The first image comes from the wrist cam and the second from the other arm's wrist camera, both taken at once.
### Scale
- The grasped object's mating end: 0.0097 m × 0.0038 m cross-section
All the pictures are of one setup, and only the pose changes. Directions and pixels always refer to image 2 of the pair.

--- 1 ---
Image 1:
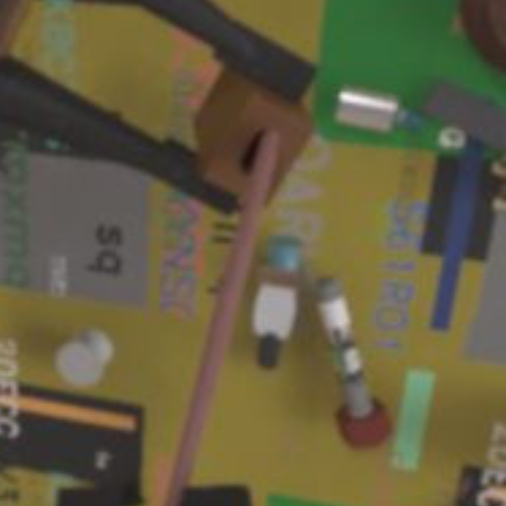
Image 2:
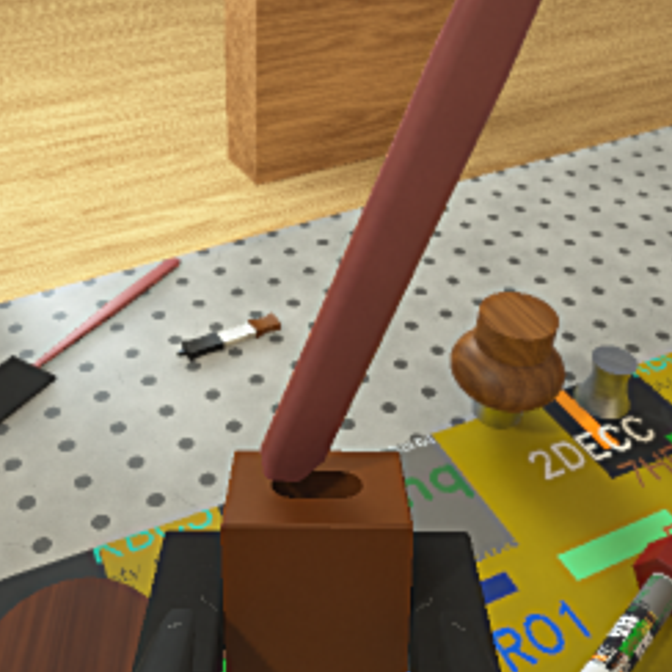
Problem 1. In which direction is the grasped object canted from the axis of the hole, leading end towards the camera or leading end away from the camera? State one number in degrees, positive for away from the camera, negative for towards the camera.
+7

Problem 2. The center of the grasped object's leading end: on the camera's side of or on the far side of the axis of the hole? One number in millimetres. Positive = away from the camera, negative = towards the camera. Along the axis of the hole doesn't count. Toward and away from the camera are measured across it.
+1

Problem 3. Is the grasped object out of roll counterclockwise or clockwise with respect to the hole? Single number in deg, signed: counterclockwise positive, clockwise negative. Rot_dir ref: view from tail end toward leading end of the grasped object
+24

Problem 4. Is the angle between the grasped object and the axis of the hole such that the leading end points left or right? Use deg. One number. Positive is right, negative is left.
-21

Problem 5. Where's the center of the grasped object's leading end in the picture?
(283, 475)

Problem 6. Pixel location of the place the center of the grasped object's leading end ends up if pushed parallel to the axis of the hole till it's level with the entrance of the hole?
(283, 482)

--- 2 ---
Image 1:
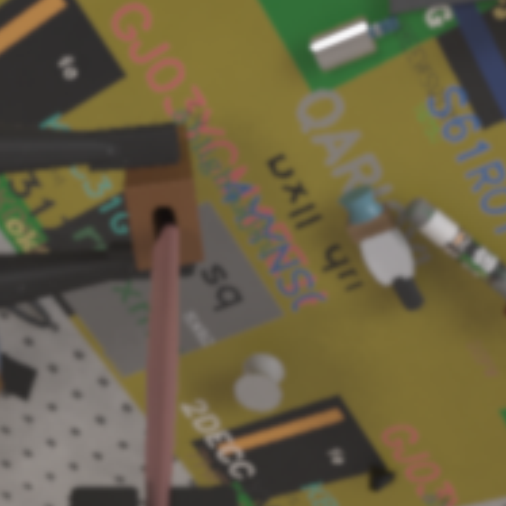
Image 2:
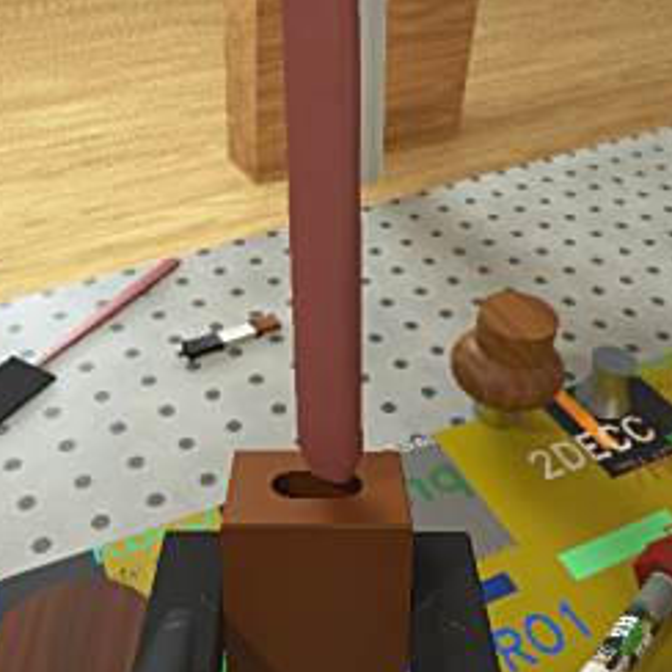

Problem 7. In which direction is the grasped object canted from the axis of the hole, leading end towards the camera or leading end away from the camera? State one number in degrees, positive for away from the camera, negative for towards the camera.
+2

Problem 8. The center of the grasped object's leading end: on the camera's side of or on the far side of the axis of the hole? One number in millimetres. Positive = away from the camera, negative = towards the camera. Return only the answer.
0

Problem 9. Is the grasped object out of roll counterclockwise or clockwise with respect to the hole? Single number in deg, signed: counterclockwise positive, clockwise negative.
-34

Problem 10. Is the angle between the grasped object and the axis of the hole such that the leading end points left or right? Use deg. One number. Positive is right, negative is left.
+2

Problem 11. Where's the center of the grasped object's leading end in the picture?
(330, 474)

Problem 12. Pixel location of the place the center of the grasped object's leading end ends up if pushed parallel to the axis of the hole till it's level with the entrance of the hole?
(330, 484)

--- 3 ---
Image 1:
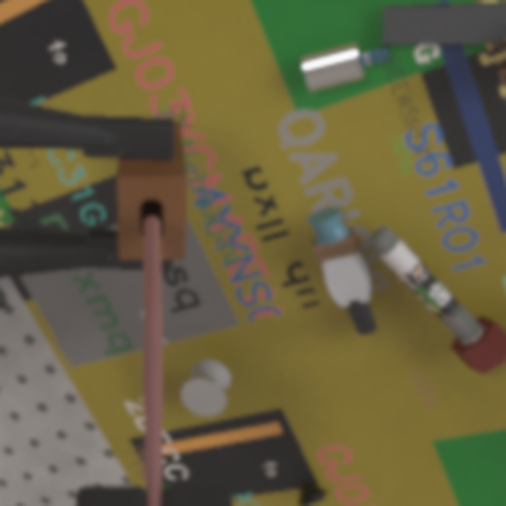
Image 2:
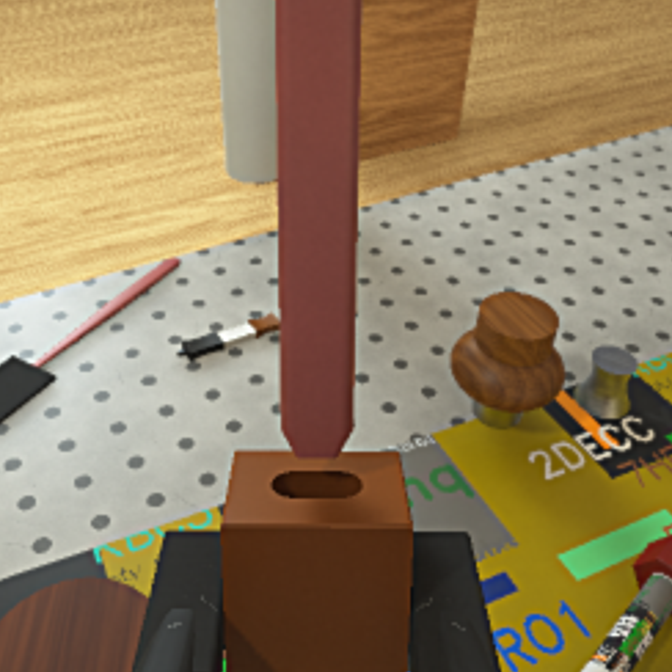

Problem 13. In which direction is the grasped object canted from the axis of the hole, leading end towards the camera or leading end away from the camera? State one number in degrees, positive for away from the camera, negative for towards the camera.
0

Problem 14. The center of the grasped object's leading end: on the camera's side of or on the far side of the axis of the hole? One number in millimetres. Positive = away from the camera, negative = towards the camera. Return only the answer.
0

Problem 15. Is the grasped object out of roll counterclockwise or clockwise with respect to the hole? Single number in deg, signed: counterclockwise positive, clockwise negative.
0

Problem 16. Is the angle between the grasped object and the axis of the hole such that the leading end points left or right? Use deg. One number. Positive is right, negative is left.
0

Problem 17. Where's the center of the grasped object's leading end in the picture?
(317, 454)

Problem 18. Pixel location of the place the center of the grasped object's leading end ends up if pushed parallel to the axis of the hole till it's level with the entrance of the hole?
(316, 484)

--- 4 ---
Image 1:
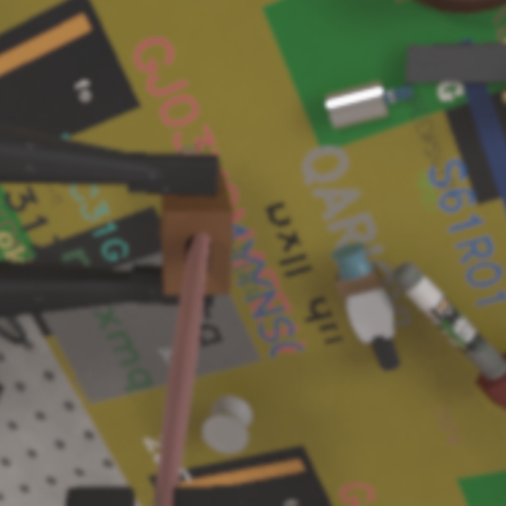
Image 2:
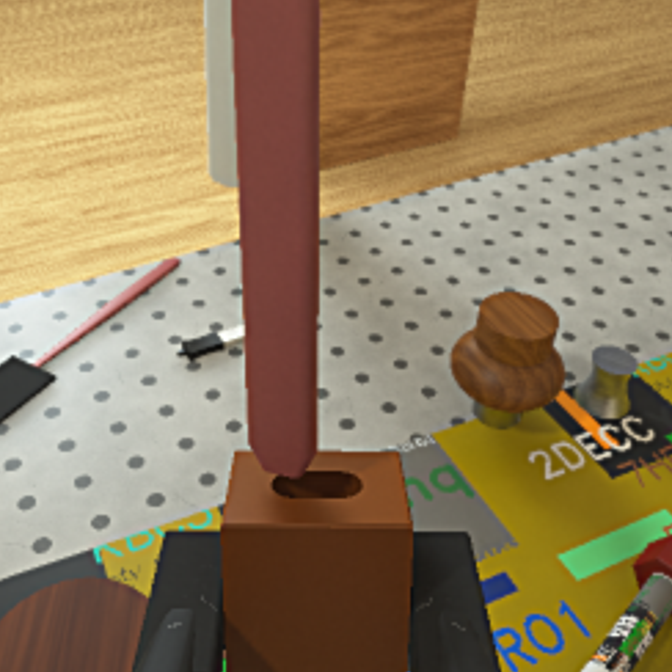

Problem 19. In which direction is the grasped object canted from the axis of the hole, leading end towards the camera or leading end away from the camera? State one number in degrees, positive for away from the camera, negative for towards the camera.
+6

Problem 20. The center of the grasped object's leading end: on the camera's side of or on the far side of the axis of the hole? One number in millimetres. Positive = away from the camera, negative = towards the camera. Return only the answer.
0

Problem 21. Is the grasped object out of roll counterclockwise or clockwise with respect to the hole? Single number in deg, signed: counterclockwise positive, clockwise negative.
-19

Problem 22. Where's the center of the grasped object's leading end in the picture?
(283, 469)

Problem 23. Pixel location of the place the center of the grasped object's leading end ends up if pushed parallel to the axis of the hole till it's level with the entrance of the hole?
(283, 484)

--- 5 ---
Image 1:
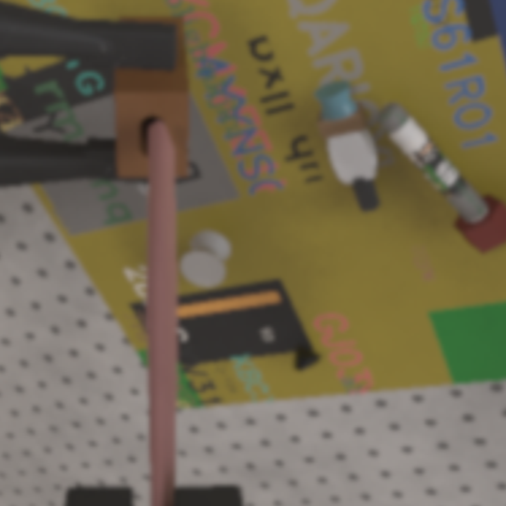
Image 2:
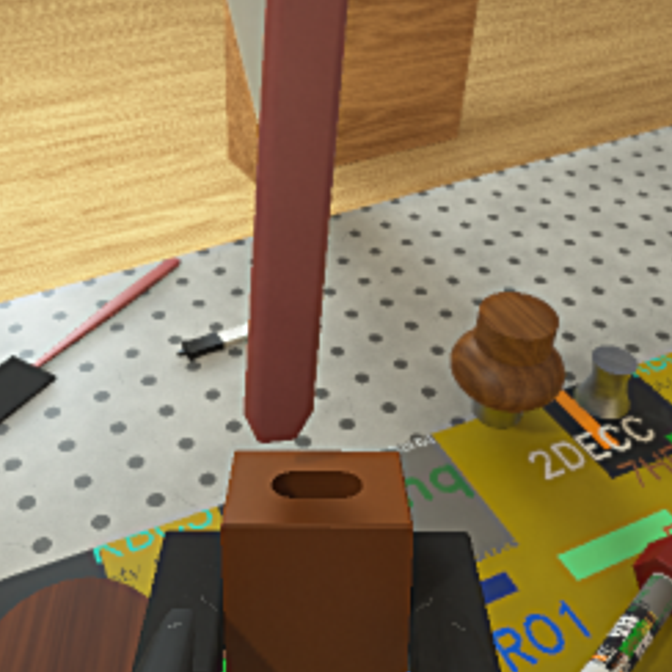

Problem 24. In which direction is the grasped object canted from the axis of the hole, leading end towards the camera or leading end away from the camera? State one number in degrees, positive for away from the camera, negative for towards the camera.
+1

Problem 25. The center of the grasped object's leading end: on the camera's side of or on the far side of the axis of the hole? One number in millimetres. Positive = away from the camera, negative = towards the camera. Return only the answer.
+2

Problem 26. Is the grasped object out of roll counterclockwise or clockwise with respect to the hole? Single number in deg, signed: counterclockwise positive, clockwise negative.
+21

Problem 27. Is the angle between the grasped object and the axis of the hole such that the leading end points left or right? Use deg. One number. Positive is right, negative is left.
-4

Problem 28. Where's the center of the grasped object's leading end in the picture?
(277, 437)

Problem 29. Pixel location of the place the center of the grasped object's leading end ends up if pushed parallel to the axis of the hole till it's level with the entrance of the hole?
(277, 475)

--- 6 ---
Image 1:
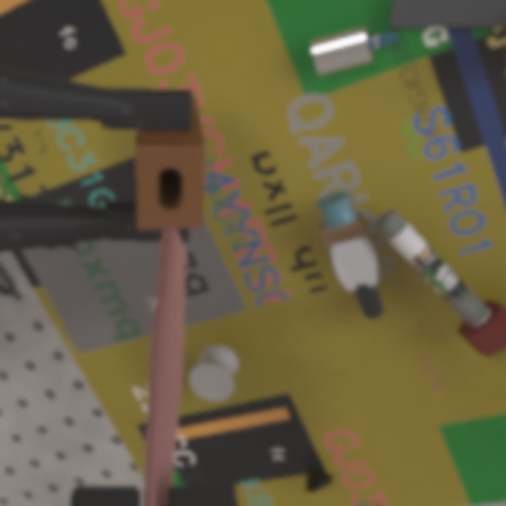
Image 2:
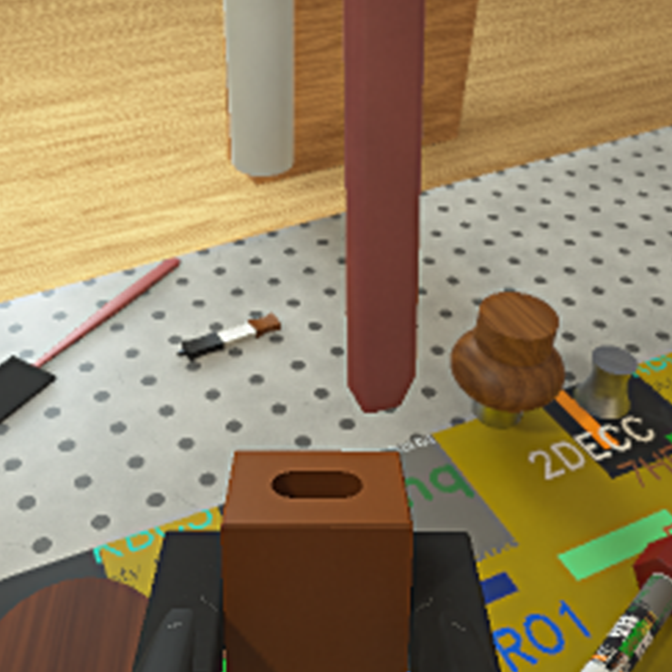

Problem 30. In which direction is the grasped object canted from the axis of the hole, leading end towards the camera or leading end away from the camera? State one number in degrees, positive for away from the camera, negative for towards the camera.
+3

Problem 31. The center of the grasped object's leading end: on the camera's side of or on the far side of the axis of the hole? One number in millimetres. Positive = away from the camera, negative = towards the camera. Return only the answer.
+1

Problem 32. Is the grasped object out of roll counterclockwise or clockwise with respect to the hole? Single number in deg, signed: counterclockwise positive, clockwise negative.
+24

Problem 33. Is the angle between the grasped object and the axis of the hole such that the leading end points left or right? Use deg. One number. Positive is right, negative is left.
+1

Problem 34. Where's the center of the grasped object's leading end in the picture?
(381, 405)

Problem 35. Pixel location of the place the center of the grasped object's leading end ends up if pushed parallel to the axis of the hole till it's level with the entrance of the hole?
(379, 480)
